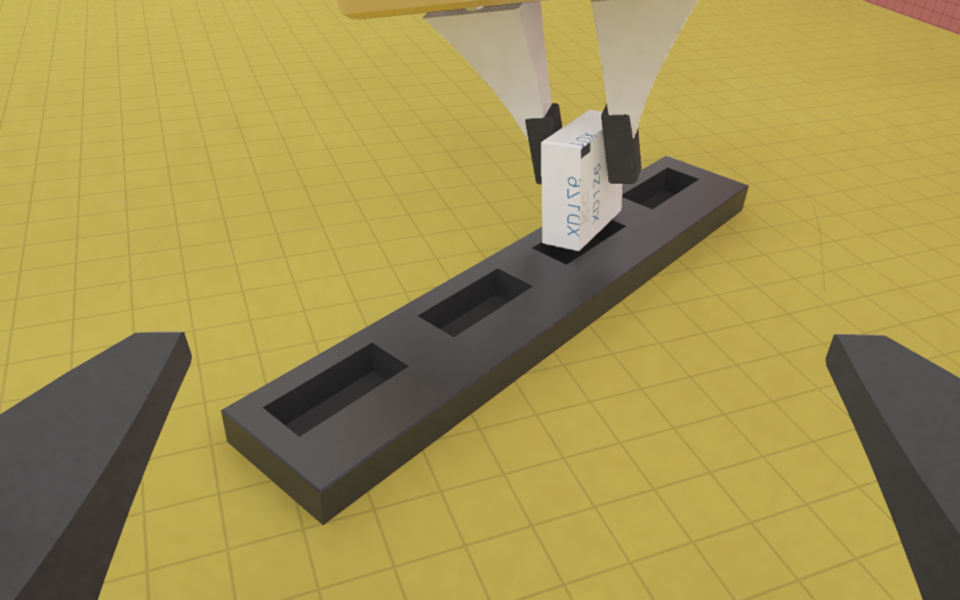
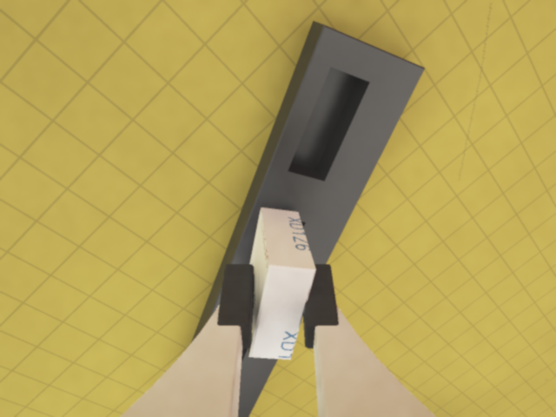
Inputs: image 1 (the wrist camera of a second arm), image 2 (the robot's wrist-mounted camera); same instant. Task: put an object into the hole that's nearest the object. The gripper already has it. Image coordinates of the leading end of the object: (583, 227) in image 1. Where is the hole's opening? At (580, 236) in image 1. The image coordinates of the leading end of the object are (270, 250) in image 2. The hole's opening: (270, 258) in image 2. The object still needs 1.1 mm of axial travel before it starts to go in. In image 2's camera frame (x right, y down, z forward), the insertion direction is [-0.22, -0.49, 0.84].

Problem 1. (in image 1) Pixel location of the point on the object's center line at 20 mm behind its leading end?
(584, 167)
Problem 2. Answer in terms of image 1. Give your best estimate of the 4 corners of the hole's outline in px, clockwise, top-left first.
(531, 248), (592, 211), (626, 226), (566, 264)
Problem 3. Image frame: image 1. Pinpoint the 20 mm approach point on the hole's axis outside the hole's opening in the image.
(588, 179)
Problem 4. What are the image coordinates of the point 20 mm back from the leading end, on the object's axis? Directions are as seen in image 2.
(276, 287)
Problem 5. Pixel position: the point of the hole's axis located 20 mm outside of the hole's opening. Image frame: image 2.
(284, 296)
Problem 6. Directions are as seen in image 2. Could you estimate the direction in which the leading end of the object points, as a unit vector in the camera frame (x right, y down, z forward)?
[-0.10, -0.46, 0.88]
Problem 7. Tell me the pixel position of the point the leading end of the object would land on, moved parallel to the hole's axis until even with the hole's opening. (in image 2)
(269, 248)
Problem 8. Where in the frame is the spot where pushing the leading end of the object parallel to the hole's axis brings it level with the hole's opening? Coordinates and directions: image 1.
(582, 230)
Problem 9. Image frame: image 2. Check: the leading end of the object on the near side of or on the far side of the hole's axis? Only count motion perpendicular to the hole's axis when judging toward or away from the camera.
near side
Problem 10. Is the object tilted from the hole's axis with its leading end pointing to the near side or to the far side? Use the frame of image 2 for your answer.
far side
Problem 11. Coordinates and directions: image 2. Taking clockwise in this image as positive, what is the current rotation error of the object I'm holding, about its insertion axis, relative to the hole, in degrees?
-10°
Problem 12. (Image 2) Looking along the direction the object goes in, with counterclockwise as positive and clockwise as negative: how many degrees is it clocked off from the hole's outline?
10°
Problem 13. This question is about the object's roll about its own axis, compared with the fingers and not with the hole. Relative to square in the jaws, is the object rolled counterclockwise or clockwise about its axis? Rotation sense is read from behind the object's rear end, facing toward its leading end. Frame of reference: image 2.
clockwise
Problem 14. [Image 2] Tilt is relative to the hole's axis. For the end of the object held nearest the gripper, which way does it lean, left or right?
left
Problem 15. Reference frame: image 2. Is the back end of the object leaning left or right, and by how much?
Left, 6°
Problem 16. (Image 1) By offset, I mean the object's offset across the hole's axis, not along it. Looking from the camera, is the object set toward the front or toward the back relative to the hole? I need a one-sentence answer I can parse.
It is set toward the back.
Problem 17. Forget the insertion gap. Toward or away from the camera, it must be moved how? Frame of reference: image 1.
Toward the camera
